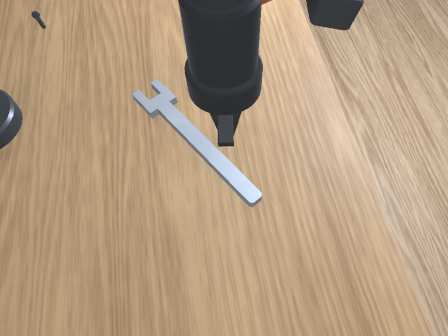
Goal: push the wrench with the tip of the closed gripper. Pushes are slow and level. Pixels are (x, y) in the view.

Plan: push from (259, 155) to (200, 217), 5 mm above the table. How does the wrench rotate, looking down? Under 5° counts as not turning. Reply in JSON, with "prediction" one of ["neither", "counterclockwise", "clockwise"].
{"prediction": "clockwise"}
